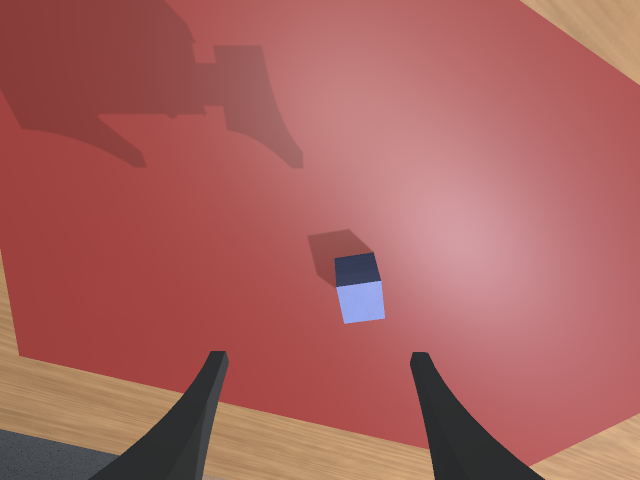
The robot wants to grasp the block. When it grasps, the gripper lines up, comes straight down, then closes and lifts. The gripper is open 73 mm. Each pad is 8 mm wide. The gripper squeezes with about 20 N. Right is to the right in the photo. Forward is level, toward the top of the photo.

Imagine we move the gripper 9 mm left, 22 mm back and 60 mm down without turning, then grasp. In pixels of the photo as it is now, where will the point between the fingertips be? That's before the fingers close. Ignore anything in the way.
[305, 292]

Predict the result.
A finger hits the block on the way in.
